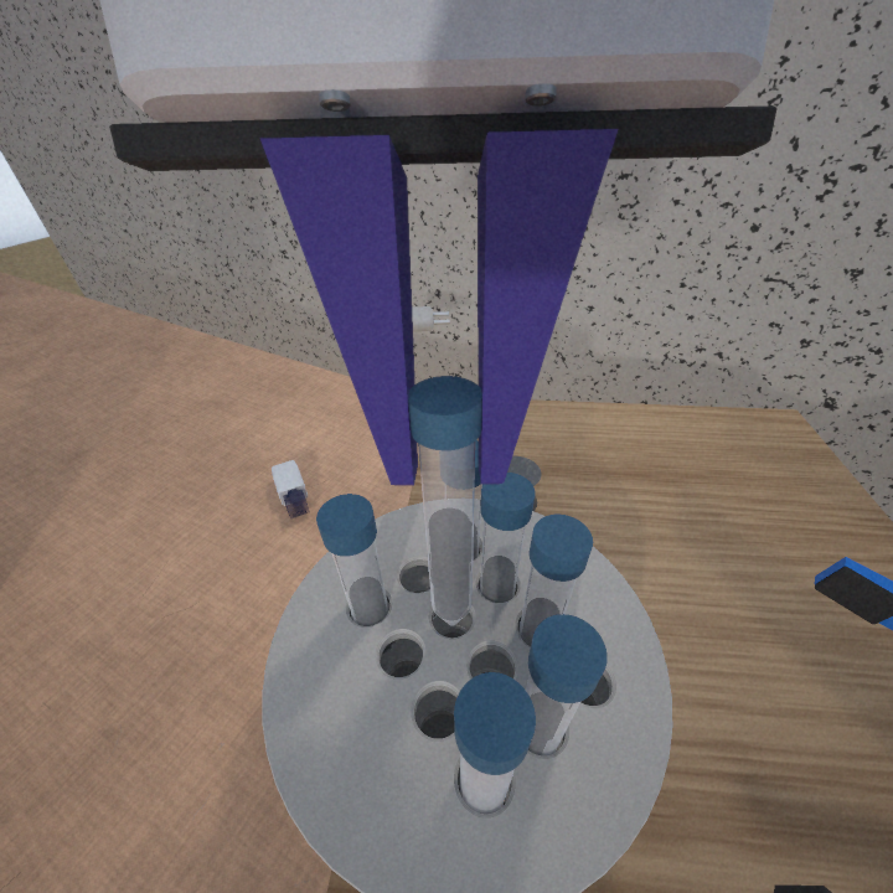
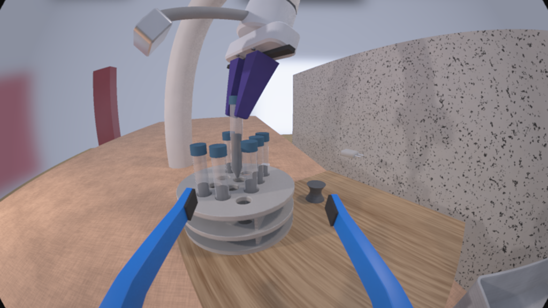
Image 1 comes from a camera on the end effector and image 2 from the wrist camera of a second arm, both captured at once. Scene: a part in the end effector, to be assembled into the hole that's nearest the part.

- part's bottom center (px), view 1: (452, 621)
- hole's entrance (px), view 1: (452, 616)
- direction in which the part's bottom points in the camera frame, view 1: [0.02, 0.77, 0.64]
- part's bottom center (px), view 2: (237, 178)
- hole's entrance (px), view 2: (239, 179)
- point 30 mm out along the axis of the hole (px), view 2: (238, 155)
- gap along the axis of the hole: 2.5 mm
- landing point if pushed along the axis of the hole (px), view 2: (237, 180)
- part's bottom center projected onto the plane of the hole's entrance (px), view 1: (452, 624)
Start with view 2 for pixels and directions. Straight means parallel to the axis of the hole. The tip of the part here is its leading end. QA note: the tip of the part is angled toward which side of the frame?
Left
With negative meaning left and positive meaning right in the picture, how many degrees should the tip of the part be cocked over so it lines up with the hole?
2.0°
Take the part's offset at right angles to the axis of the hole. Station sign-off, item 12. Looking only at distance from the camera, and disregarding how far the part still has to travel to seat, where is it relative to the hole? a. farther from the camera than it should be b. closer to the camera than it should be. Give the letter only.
b
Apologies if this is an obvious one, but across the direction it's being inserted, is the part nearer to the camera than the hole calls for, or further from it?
nearer
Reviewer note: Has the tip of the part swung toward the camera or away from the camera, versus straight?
The tip has swung 1.5° toward the camera.
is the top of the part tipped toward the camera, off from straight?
no
